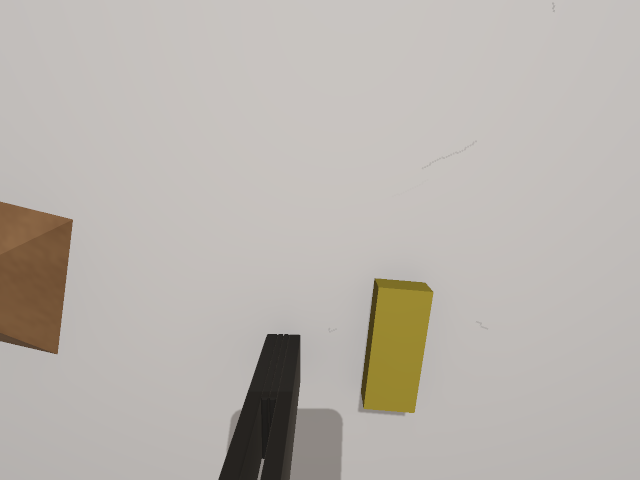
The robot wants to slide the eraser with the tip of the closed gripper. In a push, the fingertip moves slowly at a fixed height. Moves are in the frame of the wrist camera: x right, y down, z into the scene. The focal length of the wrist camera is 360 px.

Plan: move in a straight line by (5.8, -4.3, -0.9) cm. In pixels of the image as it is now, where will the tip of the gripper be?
(436, 251)

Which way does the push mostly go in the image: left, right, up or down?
right

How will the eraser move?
It slides, and turns clockwise by about 35° (seen from above).

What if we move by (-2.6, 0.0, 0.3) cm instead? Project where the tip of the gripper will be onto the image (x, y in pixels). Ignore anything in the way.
(221, 354)

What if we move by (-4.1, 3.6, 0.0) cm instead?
(182, 448)

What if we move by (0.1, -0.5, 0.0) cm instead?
(285, 345)
